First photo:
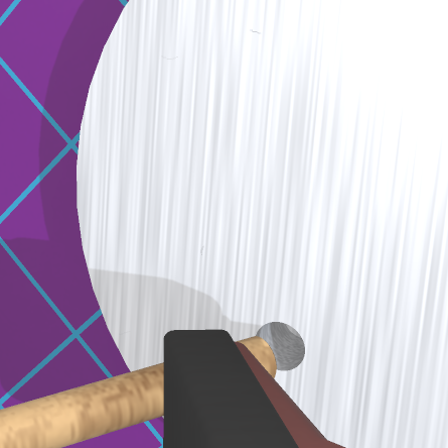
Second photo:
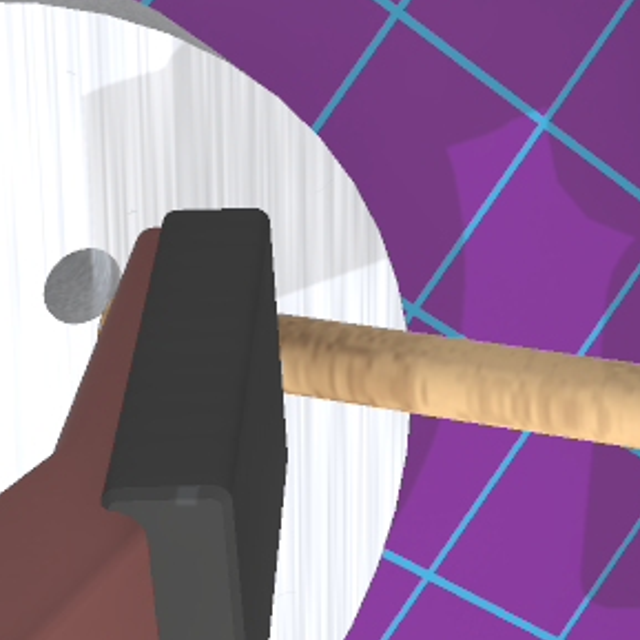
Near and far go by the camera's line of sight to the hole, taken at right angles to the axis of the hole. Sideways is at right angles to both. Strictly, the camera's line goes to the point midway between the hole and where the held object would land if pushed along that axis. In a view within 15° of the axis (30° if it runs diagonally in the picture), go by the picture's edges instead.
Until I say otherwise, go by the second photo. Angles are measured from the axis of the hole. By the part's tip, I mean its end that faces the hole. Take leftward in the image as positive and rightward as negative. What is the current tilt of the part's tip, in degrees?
31°

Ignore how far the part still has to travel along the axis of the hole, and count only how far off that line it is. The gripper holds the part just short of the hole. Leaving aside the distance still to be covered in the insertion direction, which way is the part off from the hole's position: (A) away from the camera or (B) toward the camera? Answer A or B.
A
